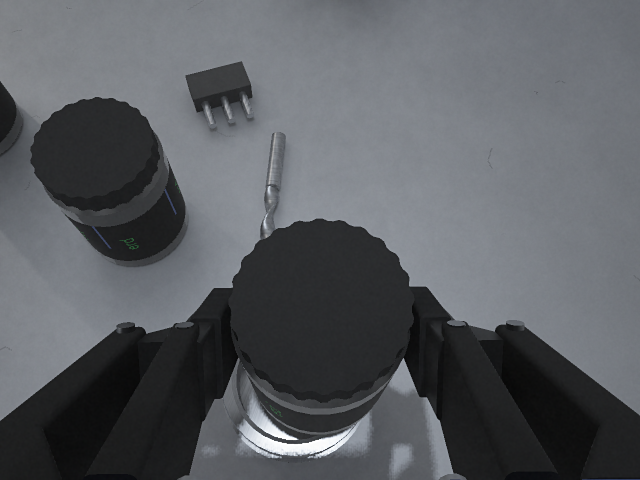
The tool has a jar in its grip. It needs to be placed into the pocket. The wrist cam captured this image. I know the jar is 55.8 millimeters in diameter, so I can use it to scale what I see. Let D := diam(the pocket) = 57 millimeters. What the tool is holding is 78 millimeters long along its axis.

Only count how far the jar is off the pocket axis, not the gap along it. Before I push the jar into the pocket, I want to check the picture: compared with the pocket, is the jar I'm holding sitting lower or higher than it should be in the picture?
lower
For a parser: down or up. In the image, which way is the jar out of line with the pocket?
down
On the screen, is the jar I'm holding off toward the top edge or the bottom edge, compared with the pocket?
bottom
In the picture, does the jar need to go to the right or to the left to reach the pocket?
It needs to go to the left.
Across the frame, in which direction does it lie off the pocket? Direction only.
right
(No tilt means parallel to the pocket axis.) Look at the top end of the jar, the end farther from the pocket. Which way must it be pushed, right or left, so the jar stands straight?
Right
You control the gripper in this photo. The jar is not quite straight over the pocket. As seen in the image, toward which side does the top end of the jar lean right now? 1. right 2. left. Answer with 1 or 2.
2
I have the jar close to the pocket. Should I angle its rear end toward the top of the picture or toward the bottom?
Bottom
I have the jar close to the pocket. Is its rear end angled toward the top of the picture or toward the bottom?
Top
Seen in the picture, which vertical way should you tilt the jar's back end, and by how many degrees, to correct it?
Down, 3°
